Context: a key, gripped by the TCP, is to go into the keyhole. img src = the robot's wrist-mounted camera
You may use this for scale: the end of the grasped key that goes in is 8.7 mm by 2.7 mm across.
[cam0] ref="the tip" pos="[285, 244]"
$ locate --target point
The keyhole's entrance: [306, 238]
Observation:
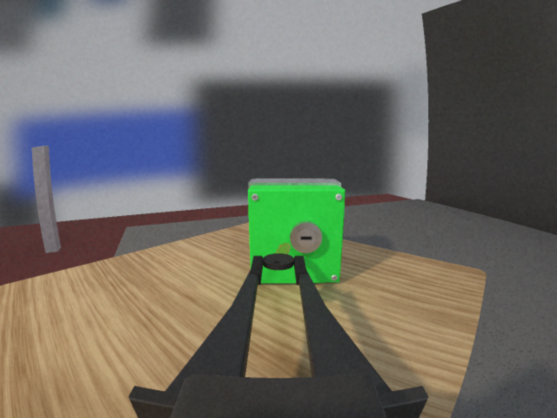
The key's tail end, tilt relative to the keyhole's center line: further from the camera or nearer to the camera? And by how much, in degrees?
nearer, 2.1 degrees
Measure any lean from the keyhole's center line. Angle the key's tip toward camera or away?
toward
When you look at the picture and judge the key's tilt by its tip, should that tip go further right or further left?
The tip should go further left.
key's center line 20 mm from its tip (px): [281, 253]
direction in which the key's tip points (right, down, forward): [0.14, -0.20, 0.97]
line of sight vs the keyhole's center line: 19.0 degrees
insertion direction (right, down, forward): [0.00, -0.21, 0.98]
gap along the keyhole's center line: 8 mm
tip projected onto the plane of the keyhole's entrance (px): [284, 240]
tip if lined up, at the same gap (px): [307, 241]
